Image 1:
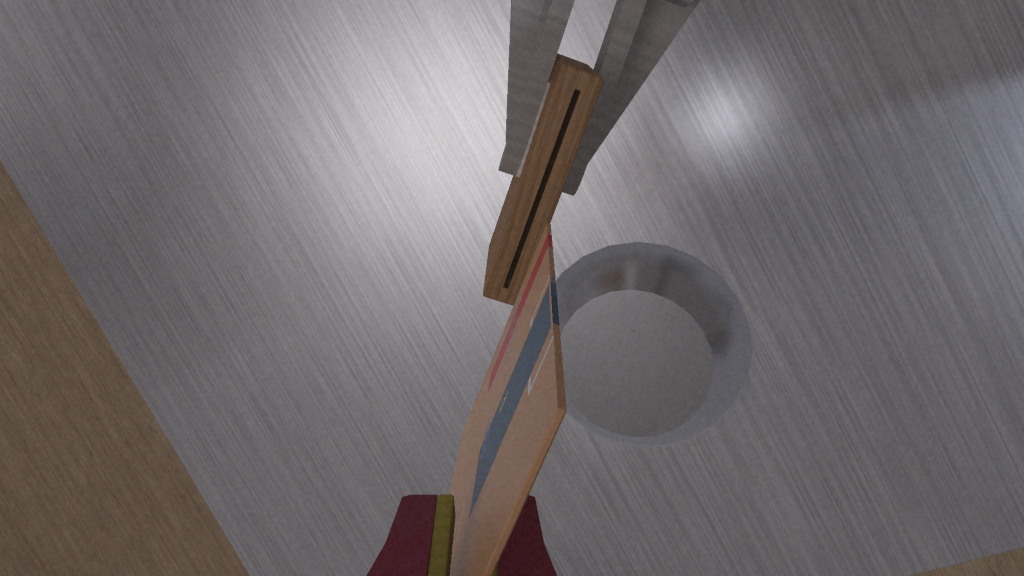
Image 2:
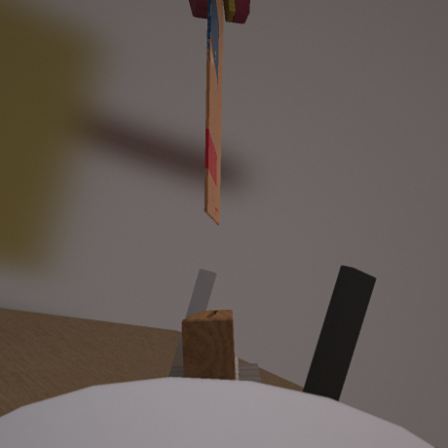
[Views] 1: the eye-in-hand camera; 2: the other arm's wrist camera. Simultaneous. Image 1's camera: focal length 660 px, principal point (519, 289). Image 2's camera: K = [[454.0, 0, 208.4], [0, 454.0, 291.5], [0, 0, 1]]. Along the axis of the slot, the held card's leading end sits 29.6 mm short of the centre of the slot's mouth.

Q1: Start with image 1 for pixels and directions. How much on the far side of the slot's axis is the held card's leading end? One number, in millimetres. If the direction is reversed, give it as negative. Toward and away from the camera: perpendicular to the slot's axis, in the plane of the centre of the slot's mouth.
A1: 23.9
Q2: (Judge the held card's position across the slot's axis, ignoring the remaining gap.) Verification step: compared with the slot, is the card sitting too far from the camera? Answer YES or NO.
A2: YES
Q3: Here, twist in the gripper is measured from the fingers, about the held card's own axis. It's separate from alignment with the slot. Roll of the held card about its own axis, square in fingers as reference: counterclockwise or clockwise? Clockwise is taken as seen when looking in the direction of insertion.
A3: clockwise
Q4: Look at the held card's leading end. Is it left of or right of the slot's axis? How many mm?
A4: left, 8.8 mm
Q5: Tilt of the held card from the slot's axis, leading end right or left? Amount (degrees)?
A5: right, 2°
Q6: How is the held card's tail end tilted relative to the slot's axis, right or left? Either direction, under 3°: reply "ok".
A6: ok
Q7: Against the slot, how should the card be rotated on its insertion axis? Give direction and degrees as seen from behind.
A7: Anticlockwise 2°
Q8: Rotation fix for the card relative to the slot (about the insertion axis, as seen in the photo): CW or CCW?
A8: CCW
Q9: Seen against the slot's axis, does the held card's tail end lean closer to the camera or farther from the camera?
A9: closer
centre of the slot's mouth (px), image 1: (539, 194)
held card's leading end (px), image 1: (504, 332)
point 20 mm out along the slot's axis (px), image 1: (541, 218)
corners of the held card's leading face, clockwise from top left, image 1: (544, 228), (548, 230), (468, 425), (465, 424)
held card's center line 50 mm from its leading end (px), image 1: (489, 446)
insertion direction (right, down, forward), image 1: [0.00, -0.40, 0.92]
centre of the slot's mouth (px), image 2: (213, 313)
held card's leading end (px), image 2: (213, 220)
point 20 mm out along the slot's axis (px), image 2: (210, 239)
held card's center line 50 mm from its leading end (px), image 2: (216, 61)
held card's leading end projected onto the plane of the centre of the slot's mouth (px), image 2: (216, 310)
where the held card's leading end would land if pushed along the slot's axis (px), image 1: (507, 282)
